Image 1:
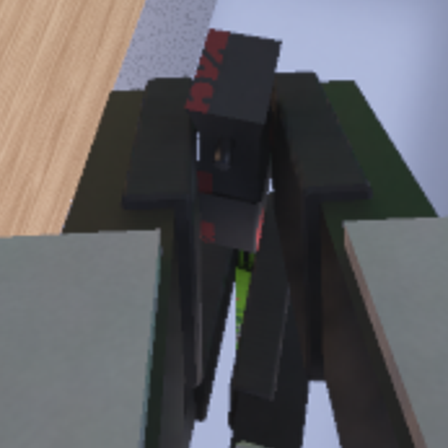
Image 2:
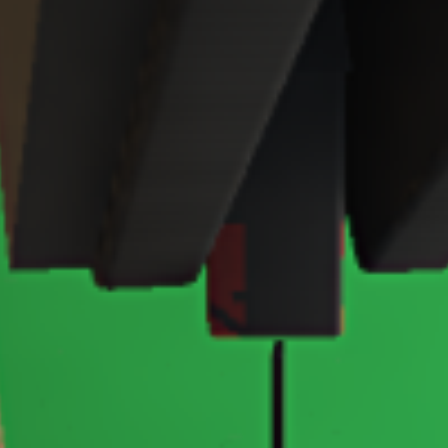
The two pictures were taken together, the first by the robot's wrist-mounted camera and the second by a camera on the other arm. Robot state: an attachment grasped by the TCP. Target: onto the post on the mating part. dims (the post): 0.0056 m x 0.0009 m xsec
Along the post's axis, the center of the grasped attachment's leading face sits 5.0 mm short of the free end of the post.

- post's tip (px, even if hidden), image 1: [251, 172]
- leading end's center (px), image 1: [237, 206]
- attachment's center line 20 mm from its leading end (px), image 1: [236, 147]
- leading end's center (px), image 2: [273, 313]
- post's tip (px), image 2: [278, 347]
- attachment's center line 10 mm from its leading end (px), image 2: [273, 178]
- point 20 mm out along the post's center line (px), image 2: [278, 99]
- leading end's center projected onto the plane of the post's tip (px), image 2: [273, 379]
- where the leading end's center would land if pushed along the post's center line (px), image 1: [237, 219]

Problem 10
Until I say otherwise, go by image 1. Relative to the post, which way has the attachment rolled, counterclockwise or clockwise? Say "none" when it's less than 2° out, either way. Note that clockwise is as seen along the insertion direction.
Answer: counterclockwise

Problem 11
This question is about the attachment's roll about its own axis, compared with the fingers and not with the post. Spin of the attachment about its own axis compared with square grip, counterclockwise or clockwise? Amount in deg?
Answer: 16° clockwise

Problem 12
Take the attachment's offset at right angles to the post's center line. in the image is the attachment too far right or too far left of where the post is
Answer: too far left

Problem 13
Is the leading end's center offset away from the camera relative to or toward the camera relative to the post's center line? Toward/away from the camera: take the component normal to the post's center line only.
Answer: toward

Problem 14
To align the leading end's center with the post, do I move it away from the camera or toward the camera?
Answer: away
